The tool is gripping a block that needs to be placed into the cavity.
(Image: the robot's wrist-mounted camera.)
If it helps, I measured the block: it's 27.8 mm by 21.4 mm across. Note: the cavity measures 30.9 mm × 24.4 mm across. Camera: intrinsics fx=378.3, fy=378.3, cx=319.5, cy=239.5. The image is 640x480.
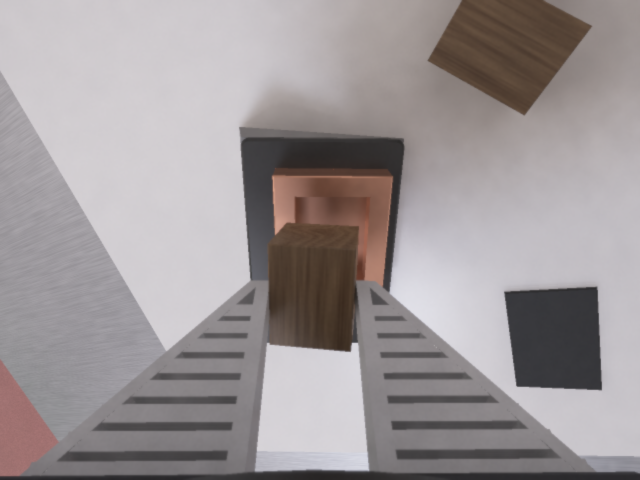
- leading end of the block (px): x=321, y=268
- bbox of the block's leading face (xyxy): [286, 222, 359, 312]
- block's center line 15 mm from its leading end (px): x=314, y=288
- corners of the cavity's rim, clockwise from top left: x=294, y=196, x=370, y=197, x=364, y=280, x=295, y=280
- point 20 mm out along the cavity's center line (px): x=334, y=269
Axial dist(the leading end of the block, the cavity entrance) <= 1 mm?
no
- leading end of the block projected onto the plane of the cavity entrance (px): x=320, y=246
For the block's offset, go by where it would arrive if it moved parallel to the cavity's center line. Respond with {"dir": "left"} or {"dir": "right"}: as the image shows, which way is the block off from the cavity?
{"dir": "left"}
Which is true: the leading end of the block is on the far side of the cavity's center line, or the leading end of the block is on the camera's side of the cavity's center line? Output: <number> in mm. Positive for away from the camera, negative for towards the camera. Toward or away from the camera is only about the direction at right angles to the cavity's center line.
2.1
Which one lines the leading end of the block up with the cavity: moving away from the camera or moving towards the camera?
towards
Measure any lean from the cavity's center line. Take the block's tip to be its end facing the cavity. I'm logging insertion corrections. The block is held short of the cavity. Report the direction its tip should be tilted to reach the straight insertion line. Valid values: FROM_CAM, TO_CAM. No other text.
TO_CAM
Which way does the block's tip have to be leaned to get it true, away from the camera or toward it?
Toward
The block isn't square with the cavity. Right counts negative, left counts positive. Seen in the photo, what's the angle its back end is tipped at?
8°
